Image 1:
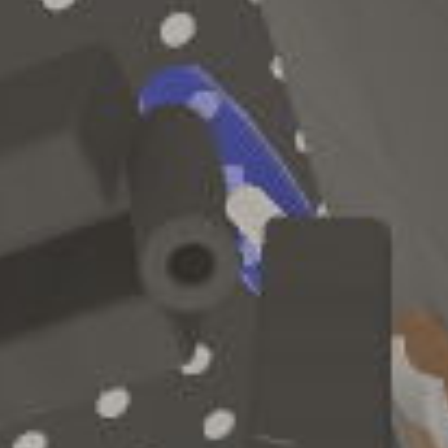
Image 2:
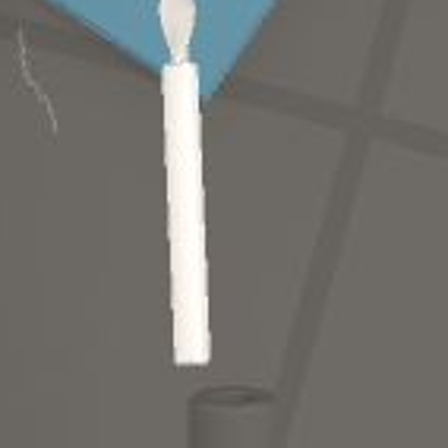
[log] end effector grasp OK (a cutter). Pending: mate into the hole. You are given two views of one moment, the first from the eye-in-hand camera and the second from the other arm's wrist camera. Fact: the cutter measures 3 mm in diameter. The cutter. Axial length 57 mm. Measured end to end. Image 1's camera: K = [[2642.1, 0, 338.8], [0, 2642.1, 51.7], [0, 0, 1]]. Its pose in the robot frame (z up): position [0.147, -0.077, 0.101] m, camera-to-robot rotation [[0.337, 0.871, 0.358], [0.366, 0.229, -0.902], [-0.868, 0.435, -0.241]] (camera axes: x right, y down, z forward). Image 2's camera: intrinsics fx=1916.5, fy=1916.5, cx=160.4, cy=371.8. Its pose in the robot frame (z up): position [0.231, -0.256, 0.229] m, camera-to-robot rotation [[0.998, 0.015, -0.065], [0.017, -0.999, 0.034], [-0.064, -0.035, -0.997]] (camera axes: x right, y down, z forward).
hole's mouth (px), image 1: [192, 266]
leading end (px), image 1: [245, 204]
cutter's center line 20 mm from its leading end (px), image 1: [320, 285]
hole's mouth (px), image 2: [234, 396]
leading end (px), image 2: [192, 364]
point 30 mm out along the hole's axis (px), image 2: [237, 28]
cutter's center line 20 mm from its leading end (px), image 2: [182, 129]
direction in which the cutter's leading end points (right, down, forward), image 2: [0.04, 1.00, 0.04]
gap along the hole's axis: 1 mm
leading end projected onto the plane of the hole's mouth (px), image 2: [192, 380]
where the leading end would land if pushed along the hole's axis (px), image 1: [243, 196]

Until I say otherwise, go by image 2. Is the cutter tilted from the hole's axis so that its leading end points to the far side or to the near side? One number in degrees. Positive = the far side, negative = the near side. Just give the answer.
-11.0

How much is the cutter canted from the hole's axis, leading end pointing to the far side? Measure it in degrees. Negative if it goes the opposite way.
-11.0

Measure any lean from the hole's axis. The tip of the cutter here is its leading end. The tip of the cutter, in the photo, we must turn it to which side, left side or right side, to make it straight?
left

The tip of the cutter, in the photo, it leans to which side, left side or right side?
right

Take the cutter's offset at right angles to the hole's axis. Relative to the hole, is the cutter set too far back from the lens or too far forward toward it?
Too far back from the lens, 6 mm.

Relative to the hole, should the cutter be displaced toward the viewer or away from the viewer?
Toward the viewer

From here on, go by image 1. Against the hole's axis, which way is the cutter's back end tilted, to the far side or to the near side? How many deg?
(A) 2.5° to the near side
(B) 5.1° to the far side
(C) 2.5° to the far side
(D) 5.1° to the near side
D

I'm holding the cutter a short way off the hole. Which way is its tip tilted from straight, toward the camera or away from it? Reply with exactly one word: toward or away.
away
